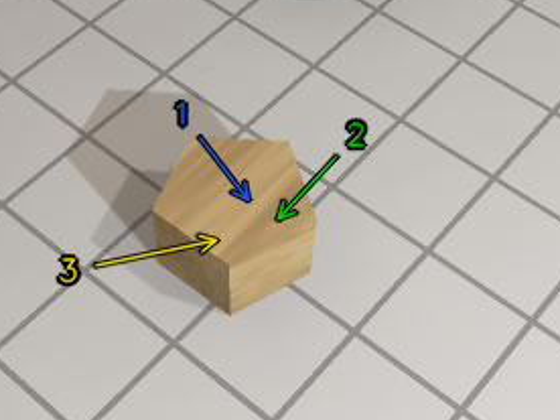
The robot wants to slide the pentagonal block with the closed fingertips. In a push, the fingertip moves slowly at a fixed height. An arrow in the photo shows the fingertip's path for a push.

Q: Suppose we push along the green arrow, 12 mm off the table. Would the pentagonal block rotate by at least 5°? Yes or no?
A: Yes
